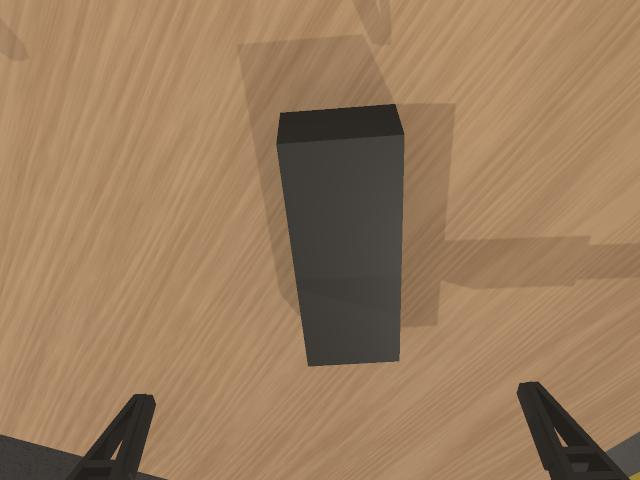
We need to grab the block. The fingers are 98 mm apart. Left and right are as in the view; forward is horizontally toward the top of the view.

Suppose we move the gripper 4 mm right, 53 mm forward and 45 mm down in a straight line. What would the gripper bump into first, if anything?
Nothing
